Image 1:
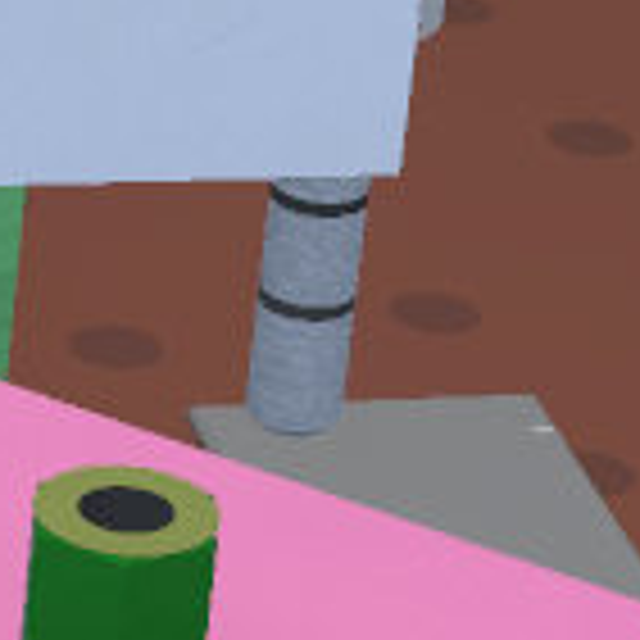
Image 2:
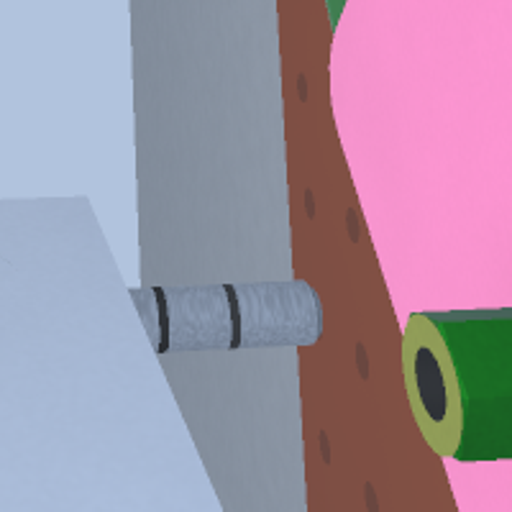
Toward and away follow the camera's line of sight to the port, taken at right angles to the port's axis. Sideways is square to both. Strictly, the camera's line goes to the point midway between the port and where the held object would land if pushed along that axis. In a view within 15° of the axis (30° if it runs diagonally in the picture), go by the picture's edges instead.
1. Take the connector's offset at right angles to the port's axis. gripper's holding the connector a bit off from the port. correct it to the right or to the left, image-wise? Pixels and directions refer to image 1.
to the left
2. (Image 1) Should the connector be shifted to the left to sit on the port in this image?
Yes
